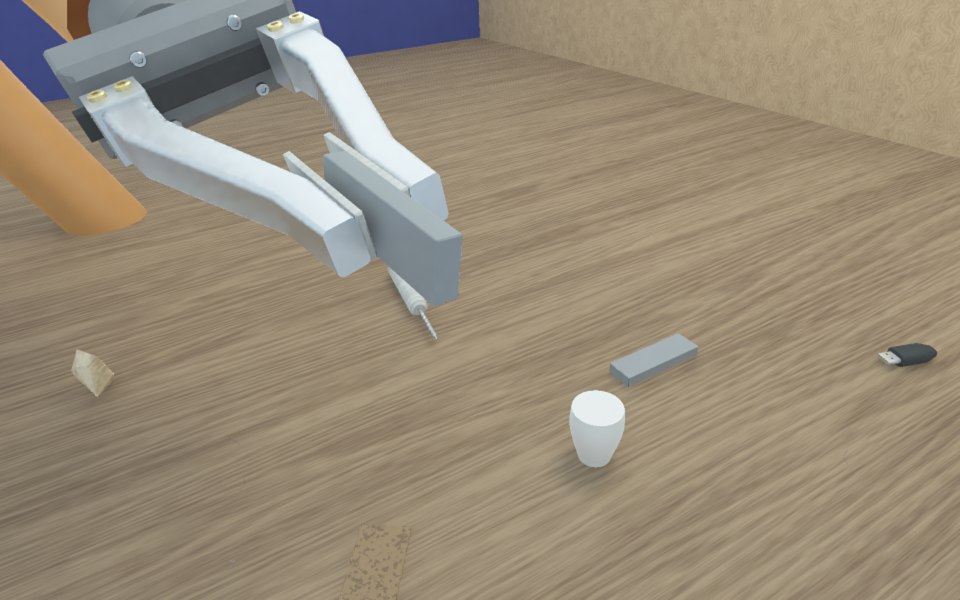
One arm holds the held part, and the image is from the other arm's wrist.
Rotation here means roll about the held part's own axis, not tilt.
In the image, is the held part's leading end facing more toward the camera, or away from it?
Toward
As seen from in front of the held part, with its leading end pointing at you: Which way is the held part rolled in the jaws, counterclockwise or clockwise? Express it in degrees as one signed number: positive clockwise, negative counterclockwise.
17
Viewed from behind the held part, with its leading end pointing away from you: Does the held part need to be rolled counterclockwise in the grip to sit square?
No
